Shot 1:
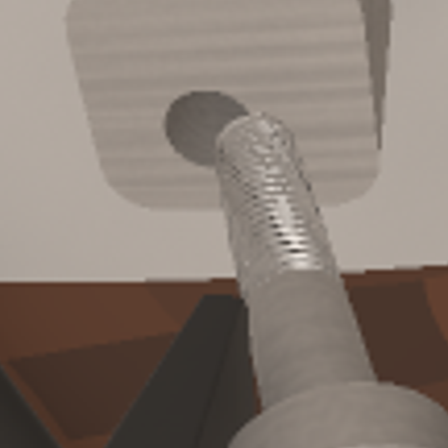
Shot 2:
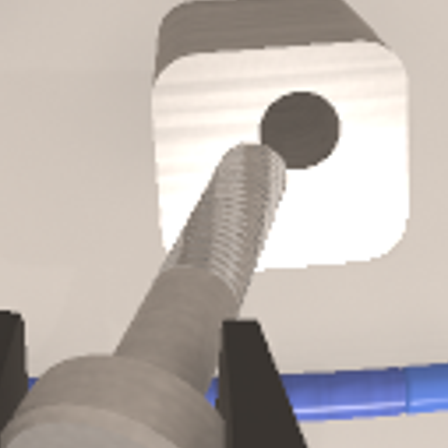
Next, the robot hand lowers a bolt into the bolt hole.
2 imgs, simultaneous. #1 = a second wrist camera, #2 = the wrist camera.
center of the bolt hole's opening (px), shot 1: (209, 130)
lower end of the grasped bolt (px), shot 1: (255, 149)
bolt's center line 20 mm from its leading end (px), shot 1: (285, 268)
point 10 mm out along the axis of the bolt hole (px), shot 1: (190, 188)
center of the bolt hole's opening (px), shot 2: (300, 131)
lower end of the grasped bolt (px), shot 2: (253, 173)
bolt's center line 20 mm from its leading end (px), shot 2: (209, 270)
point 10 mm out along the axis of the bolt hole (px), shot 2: (311, 161)
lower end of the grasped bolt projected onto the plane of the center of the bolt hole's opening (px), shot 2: (249, 152)
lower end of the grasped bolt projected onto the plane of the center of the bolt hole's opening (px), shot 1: (265, 110)
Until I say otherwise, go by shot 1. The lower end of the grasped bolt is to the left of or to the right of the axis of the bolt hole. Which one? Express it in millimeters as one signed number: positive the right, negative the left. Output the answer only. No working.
4.8
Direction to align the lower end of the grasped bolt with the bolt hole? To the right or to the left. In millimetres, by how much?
4.8 mm left
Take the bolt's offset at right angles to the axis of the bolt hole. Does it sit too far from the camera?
No.
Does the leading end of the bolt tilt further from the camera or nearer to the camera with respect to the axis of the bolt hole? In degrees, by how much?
11° further
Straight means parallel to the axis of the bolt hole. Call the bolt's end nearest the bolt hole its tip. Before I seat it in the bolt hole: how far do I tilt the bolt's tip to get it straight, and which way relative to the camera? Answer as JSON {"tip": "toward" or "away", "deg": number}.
{"tip": "toward", "deg": 11}
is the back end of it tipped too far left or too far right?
right
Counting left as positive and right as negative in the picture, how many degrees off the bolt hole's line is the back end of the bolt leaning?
-13°
